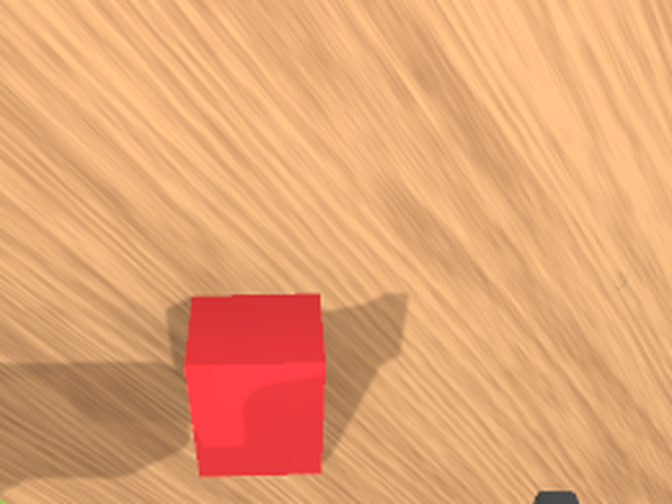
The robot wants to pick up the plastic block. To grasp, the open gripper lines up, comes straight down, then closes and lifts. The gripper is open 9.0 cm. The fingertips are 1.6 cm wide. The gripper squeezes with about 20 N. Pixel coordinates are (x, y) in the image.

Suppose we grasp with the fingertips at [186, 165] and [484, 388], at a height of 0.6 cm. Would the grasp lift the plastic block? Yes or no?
No
